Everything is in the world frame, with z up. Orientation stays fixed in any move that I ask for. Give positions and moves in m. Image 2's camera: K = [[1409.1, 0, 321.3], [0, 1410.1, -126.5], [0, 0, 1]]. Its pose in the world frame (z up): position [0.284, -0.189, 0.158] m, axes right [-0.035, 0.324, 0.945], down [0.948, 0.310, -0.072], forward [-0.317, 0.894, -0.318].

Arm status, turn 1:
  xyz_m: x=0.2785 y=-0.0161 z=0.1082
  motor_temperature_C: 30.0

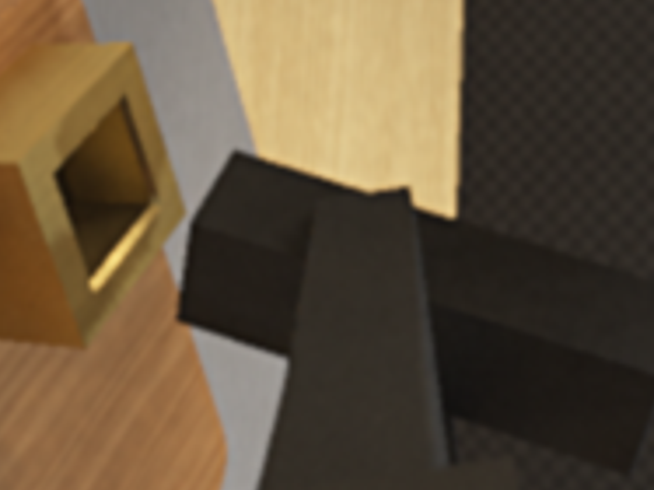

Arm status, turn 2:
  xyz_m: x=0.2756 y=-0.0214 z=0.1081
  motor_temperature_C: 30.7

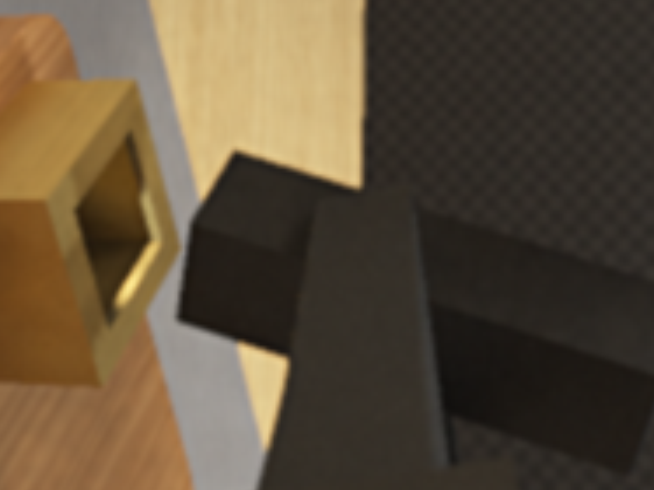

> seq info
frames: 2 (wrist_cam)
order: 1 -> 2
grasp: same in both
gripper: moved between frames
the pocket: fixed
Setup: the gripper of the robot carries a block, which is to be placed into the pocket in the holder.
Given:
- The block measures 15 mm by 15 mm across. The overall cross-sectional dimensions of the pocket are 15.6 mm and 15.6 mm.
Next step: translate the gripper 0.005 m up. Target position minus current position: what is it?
x=0.0000 y=0.0000 z=0.0050

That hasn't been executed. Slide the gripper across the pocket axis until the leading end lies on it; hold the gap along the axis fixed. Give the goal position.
x=0.2749 y=-0.0206 z=0.1081
